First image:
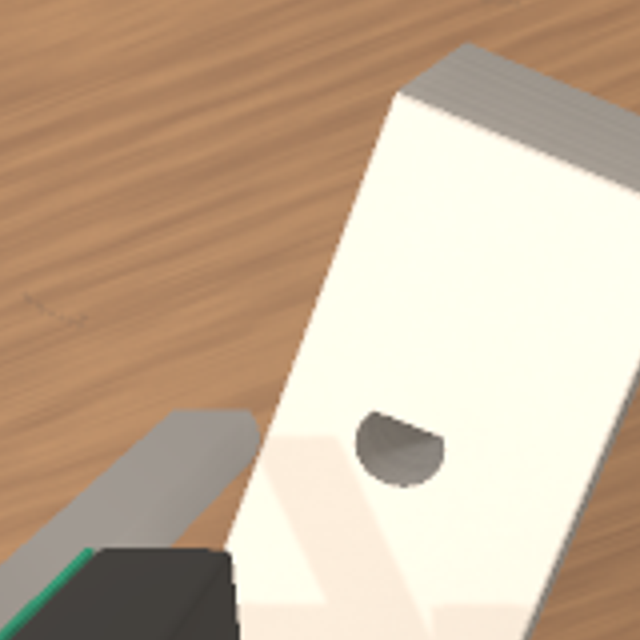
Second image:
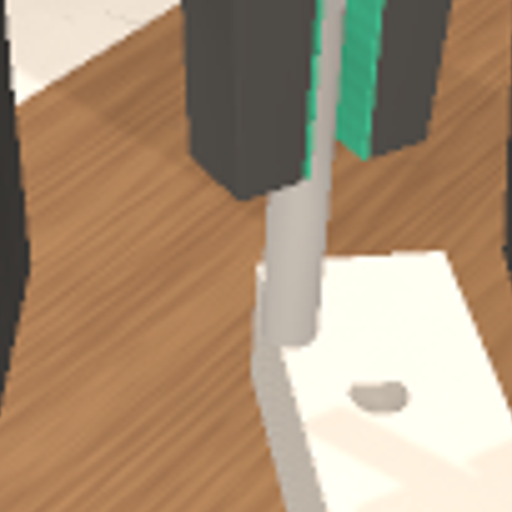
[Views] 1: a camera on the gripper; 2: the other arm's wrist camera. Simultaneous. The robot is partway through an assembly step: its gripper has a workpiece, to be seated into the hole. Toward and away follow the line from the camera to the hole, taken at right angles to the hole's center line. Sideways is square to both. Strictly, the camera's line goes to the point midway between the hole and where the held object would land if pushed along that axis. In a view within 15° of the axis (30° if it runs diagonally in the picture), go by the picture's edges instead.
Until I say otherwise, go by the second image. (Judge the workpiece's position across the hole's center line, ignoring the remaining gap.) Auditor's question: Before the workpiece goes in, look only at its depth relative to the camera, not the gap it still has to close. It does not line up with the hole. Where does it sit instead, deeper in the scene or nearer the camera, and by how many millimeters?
Nearer the camera, 2.3 mm
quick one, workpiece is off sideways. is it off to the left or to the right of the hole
to the left
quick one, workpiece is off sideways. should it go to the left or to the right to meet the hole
to the right
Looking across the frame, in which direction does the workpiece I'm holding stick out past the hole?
To the left.
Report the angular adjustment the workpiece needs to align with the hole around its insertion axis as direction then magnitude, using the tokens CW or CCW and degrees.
CW 23
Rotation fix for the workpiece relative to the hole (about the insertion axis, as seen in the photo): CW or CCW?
CW
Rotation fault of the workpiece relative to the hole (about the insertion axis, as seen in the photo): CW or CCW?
CCW
